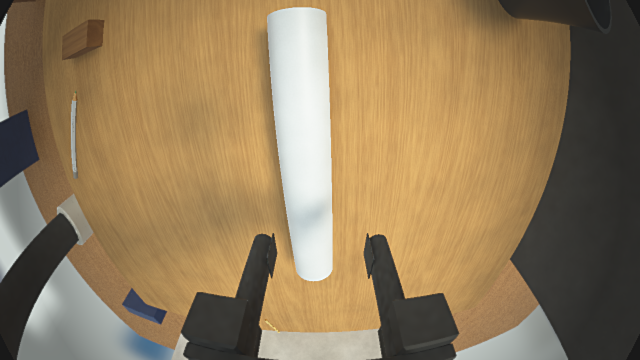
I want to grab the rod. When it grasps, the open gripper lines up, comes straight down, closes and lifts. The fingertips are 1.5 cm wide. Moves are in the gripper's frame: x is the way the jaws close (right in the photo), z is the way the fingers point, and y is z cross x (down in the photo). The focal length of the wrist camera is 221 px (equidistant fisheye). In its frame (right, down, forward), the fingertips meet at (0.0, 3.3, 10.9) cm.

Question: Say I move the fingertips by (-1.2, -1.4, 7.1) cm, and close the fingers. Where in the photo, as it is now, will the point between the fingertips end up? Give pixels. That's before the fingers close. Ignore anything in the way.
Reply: (304, 162)

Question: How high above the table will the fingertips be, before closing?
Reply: 1.1 cm

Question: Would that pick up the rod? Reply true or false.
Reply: true

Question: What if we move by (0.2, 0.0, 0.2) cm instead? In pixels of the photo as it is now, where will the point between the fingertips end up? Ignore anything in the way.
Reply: (324, 242)

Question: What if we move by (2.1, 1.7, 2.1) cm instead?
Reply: (353, 239)

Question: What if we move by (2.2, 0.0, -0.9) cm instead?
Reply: (366, 256)

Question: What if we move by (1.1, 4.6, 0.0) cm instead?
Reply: (336, 293)

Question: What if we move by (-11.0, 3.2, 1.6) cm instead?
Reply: (176, 249)

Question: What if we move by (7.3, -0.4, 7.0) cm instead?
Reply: (410, 175)

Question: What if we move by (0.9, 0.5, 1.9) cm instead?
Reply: (335, 228)

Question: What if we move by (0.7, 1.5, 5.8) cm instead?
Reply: (329, 205)
